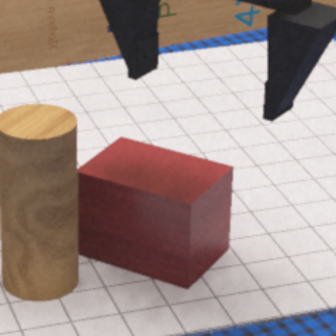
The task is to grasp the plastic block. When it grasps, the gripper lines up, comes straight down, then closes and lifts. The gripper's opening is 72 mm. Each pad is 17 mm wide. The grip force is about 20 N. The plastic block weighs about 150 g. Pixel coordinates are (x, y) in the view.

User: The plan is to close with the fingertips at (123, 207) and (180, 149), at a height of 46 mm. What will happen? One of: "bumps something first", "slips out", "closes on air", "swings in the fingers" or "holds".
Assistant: holds
